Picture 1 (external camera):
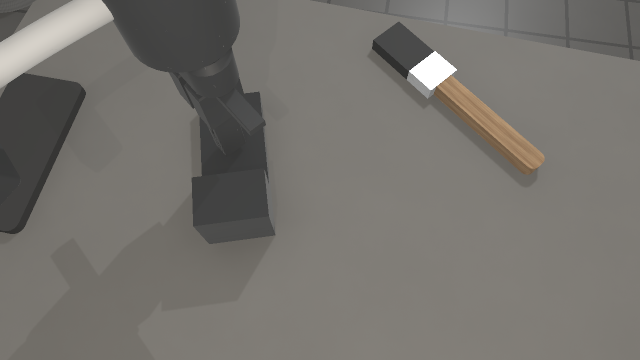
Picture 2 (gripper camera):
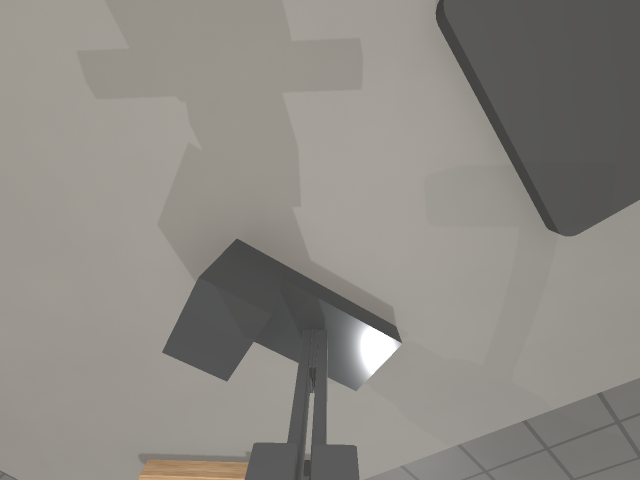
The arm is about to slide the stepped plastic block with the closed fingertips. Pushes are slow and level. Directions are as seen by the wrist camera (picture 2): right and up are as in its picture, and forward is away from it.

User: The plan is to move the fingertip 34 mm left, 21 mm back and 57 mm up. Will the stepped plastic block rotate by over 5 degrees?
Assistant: Yes

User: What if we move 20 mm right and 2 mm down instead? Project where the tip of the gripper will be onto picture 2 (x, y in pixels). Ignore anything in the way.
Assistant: (349, 345)

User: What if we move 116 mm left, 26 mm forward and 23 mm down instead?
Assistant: (154, 358)

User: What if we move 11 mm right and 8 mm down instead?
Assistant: (334, 353)

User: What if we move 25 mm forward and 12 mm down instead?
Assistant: (316, 344)

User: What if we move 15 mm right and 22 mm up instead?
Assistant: (341, 305)
